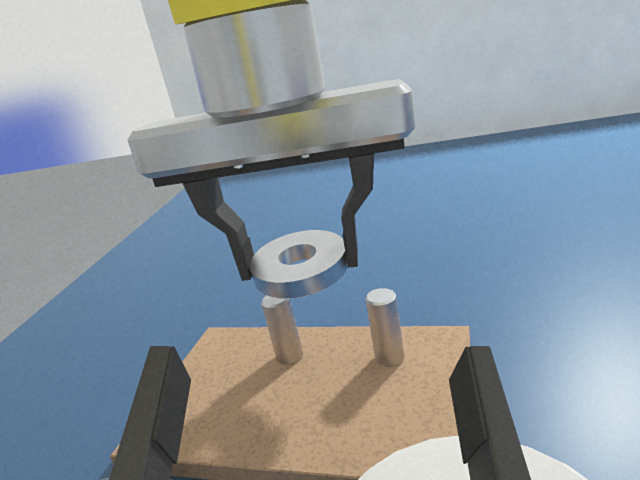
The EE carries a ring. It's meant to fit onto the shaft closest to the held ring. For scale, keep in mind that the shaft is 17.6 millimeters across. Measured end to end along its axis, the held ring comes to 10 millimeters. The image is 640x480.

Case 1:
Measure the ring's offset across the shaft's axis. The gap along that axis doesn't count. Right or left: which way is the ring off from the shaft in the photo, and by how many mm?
Right, 19 mm

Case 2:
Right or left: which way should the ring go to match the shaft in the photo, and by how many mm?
Left, 19 mm

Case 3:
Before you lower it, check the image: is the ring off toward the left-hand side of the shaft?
No

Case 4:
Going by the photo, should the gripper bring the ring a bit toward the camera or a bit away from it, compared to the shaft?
A bit away from the camera, 10 mm.

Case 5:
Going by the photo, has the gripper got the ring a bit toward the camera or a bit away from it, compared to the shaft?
A bit toward the camera, 10 mm.

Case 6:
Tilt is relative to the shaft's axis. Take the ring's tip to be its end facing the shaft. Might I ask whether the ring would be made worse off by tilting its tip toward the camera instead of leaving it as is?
No

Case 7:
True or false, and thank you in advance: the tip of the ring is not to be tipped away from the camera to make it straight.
True

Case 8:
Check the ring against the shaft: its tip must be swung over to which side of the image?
Left

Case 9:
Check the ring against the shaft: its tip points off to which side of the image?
Right
